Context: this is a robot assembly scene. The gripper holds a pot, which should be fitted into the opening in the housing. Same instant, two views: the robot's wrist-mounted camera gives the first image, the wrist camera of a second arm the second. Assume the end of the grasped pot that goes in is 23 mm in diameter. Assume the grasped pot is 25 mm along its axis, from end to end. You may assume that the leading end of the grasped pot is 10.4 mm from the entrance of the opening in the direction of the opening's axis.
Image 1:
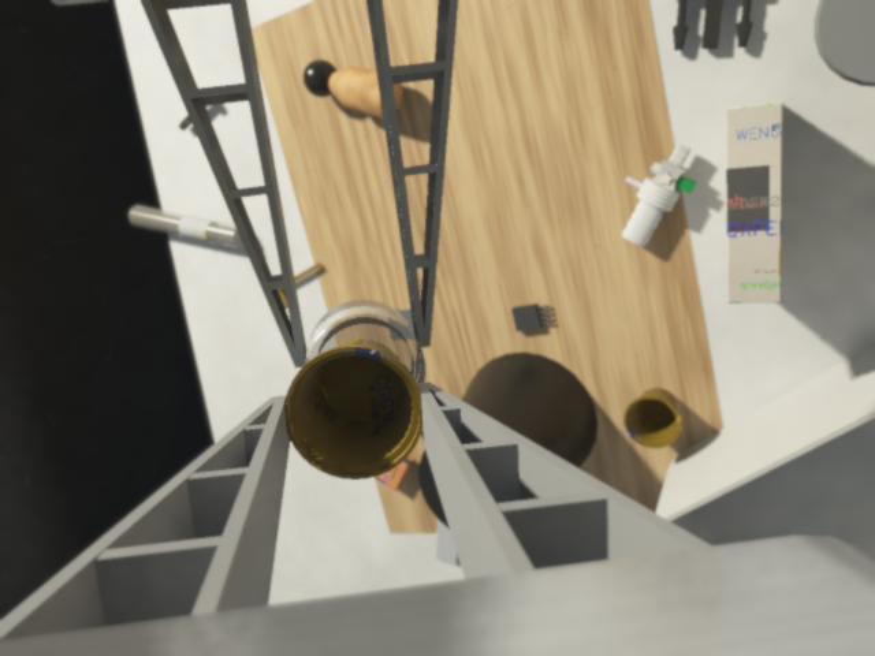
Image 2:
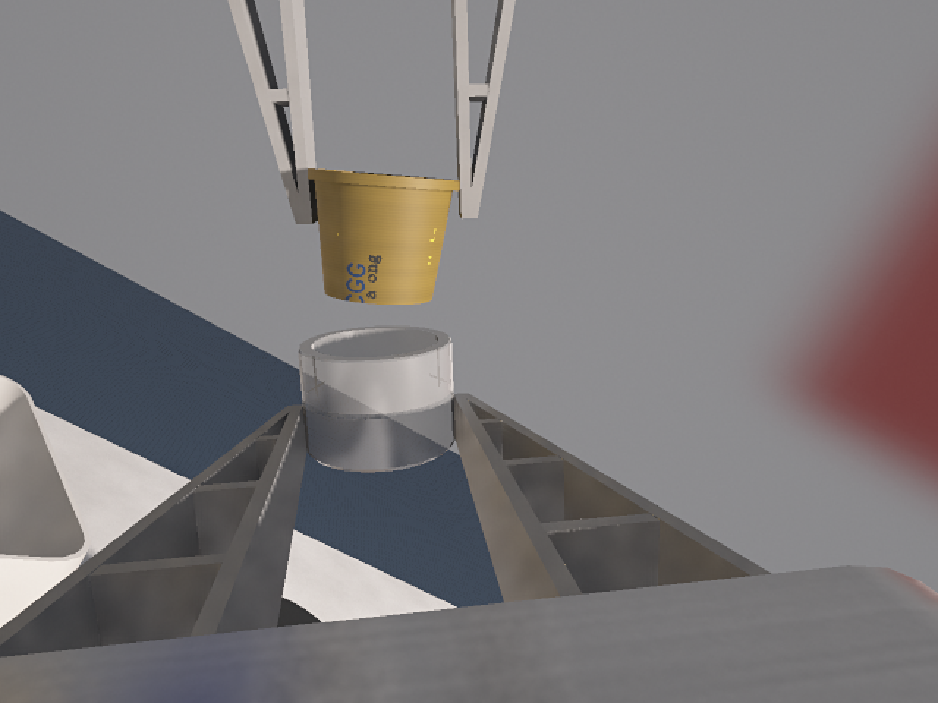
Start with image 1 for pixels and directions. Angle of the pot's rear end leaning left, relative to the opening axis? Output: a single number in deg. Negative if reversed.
6
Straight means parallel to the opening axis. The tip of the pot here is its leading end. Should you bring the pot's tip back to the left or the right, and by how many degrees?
The left, 6°
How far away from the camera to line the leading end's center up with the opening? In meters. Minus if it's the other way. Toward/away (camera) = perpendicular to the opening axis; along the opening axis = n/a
0.001
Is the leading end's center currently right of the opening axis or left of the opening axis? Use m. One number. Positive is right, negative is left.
-0.001
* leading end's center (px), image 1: (362, 381)
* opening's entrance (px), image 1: (366, 372)
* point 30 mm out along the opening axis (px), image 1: (371, 406)
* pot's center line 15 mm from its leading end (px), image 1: (357, 400)
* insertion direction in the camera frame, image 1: [-0.15, -0.20, 0.97]
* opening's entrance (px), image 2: (375, 341)
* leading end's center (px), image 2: (378, 294)
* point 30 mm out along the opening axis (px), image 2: (366, 202)
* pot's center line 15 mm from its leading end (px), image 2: (382, 224)
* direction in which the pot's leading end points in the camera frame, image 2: [-0.08, 0.97, 0.23]
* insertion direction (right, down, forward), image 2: [0.03, 0.97, 0.24]
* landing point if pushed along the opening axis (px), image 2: (381, 341)
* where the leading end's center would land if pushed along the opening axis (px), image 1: (360, 371)
